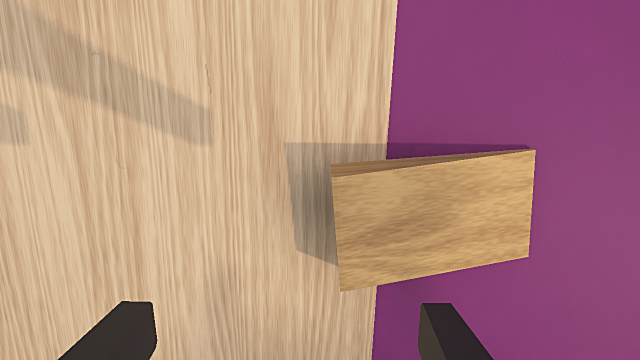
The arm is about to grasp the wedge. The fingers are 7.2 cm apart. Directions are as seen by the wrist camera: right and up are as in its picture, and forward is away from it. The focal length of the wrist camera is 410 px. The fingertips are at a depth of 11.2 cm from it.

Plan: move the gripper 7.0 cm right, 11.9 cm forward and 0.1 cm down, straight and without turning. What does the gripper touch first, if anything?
The wedge
